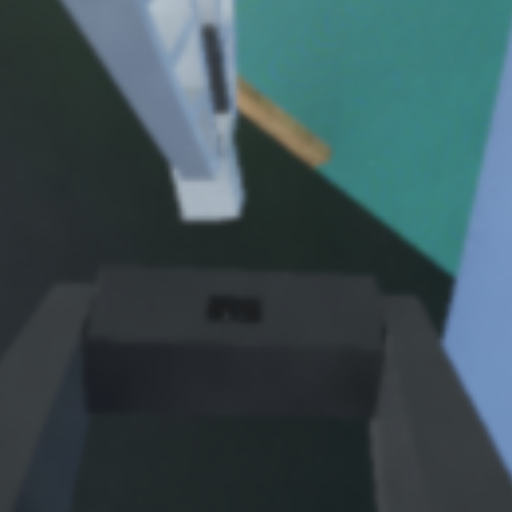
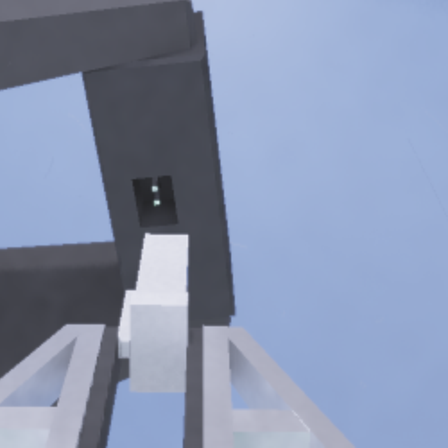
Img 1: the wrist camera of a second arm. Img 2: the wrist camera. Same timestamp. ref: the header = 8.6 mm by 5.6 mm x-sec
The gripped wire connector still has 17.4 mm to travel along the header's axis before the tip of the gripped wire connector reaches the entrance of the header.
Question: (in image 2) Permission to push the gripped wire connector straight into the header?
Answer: Not yet. Swing the gripped wire connector's rear end 2 degrees to the right and 11 degrees further from the camera, pivoting on its leading end. Twist it 7 degrees anticlockwise, as seen from its rear end. Shift the gripped wire connector 1.9 mm to the left and 4.4 mm further from the camera. Then push it straight in.
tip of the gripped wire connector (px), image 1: (214, 208)
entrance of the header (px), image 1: (234, 308)
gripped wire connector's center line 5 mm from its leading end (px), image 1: (208, 182)
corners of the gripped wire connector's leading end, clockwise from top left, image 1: (191, 199), (243, 197), (237, 218), (184, 220)
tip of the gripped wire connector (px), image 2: (166, 264)
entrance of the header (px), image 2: (155, 202)
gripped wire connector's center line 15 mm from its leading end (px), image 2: (158, 348)
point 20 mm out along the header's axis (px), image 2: (148, 309)
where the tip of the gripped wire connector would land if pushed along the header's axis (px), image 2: (170, 177)
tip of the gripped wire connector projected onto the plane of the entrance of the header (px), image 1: (210, 296)
